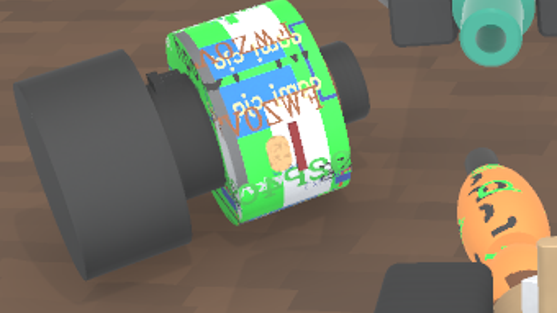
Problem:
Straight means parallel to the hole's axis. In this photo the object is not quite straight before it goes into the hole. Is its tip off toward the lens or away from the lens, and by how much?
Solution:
Away from the lens, 6°
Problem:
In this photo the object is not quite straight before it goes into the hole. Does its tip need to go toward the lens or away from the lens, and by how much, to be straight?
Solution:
Toward the lens, 6°
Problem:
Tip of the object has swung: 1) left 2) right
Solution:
1
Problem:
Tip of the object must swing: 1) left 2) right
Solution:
2
